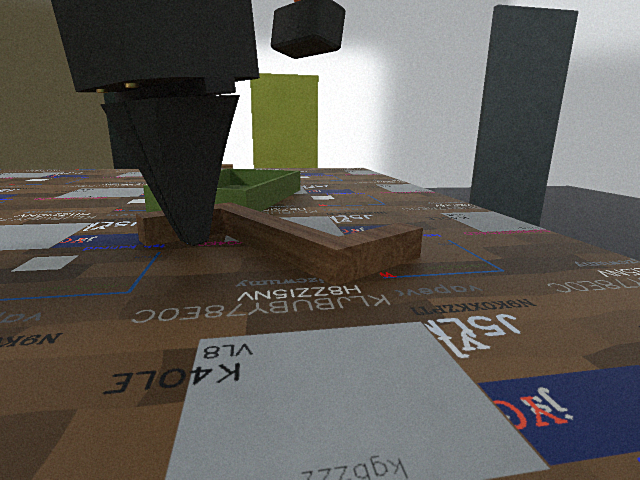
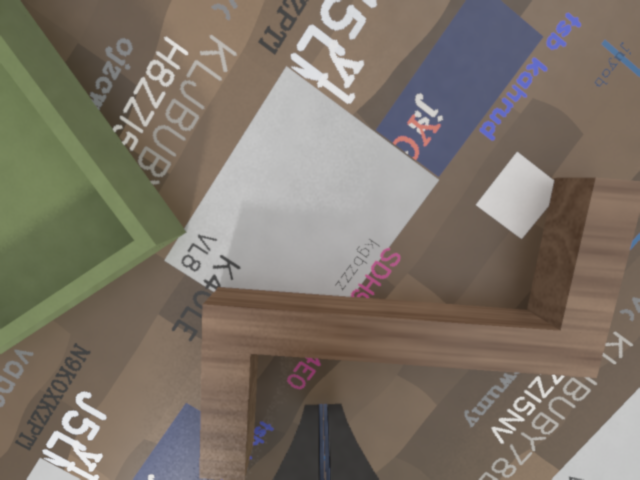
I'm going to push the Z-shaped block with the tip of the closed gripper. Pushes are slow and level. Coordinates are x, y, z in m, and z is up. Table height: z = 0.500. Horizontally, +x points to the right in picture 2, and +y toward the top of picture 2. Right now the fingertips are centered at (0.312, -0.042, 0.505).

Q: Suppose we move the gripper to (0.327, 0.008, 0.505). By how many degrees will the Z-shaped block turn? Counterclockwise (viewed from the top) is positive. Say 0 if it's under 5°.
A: -18

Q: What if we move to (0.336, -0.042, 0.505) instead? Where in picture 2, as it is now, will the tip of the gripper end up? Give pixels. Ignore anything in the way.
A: (392, 412)

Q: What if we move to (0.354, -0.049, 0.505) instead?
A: (443, 428)
